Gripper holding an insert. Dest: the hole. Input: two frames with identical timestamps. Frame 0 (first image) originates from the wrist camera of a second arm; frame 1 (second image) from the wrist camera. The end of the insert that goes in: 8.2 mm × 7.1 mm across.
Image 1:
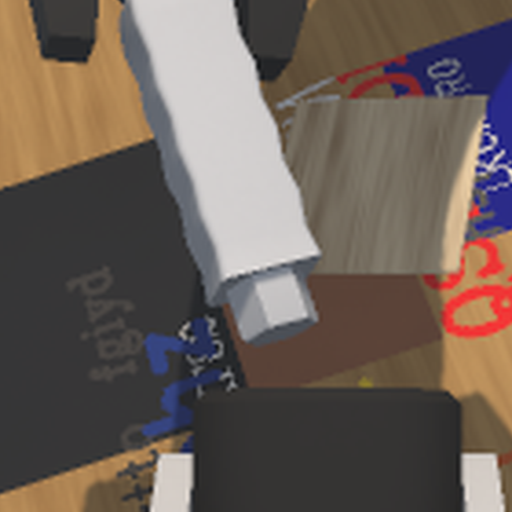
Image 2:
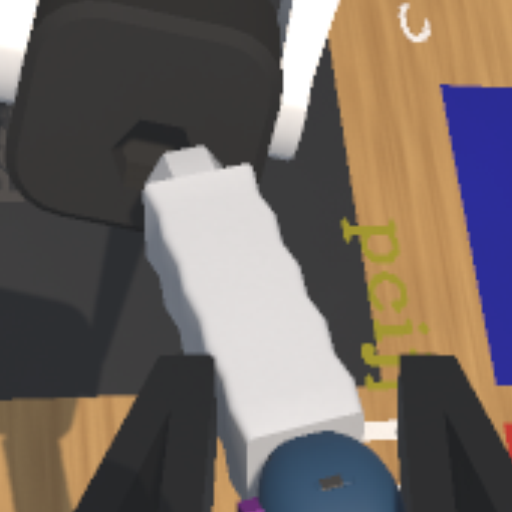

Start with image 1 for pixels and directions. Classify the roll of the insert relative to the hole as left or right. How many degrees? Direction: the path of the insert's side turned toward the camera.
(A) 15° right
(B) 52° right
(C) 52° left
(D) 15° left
A

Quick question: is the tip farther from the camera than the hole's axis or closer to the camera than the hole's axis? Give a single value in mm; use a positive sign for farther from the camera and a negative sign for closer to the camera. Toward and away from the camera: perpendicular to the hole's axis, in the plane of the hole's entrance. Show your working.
Image 1: tip at [281, 332], hole at [310, 395]
Image 2: tip at [184, 176], hole at [154, 157]
Let g be the gap along the axis, d the offset away from image 1's camera, and s the offset to the right in image 1
s ≈ -2.9 mm
In image 1 it looks 6.4 mm out along the axis: 1.0 g - 0.05 d = 6.4
In image 2 it looks 1.6 mm out along the axis: 0.47 g + 0.88 d - 0.11 s = 1.6
Solving: g = 6.3 mm, d = -1.9 mm
Answer: -1.9

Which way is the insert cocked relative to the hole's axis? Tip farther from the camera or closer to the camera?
closer

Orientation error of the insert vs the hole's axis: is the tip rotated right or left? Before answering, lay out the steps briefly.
Tip at [281, 332]
30 mm back along its center line: [189, 61]
If it were straight, that would be at [281, 34]
The difference has a component of 93.8 px left
At about 9.85 px/mm, that's 93.8 / 9.85 = 9.5 mm
Its tail end leans asin(9.5 / 30) = 18° that way, so its tip points right
Answer: right
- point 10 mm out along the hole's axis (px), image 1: [310, 297]
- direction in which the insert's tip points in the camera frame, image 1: [0.32, 0.94, -0.14]
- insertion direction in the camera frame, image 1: [0.00, 1.00, -0.02]
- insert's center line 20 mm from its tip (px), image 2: [243, 316]
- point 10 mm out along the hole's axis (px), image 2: [149, 206]
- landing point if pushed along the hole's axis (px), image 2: [185, 146]
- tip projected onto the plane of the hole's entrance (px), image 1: [281, 394]
